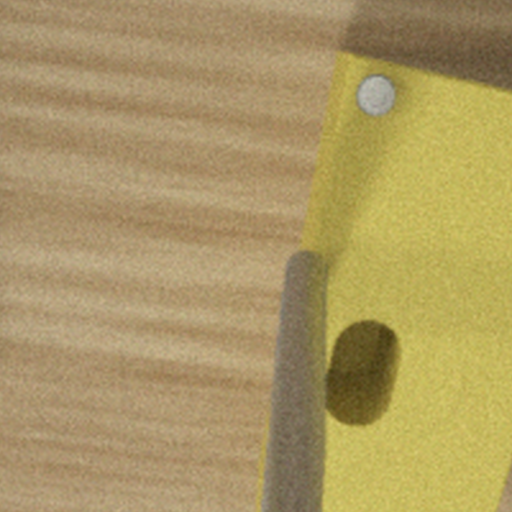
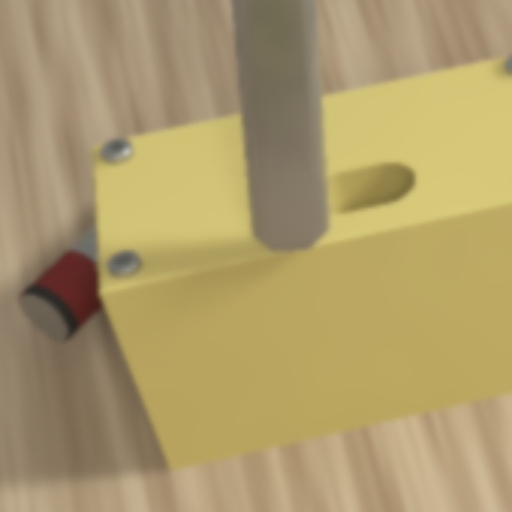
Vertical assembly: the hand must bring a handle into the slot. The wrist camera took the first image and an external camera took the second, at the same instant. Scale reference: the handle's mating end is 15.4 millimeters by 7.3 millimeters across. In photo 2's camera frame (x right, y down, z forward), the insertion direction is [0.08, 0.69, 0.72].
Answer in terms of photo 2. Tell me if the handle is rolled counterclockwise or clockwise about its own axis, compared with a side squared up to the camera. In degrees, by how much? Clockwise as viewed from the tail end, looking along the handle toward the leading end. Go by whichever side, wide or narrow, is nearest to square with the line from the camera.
5° counterclockwise

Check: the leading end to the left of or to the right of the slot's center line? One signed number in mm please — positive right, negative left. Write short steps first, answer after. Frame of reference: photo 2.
Leading end at (292, 243), slot at (363, 188)
Gap along the axis ≈ 1.8 mm
Pushed straight in, it lands at (294, 250)
Its miss has a component of 85.1 px left
Scale that way ≈ 5.06 px/mm
Offset = 85.1 / 5.06 = 16.8 mm
=> -16.8

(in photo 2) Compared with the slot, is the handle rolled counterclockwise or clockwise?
counterclockwise

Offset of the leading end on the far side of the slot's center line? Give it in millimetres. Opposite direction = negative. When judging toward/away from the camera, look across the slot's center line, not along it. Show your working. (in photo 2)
Photo 2: leading end at (292, 243), slot at (363, 188)
Photo 1: leading end at (303, 282), slot at (362, 374)
Let g be the gap along the axis, d the offset away from photo 2's camera, and s the offset to the right in photo 2
s ≈ -16.8 mm
In photo 2 it looks -6.9 mm out along the axis: 0.78 g + 0.62 d + 0.01 s = -6.9
In photo 1 it looks -6.8 mm across the axis (right is positive): 0.95 d - 0.32 s = -6.8
Solving: g = 1.6 mm, d = -12.8 mm
=> -12.8

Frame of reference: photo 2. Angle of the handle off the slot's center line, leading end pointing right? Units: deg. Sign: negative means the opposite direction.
-10

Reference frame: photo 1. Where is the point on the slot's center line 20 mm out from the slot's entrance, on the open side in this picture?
(370, 410)

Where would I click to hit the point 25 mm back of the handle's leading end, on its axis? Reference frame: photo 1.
(300, 344)

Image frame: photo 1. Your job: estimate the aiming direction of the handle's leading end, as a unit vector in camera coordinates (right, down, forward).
[0.00, -0.57, 0.82]

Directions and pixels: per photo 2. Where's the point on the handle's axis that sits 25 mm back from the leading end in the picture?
(284, 143)

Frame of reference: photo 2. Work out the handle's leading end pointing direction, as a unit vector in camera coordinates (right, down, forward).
[-0.10, 0.72, 0.69]

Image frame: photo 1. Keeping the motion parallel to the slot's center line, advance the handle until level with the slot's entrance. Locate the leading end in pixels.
(303, 280)

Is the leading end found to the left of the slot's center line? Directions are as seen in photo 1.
yes

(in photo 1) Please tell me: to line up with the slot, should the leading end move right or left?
right
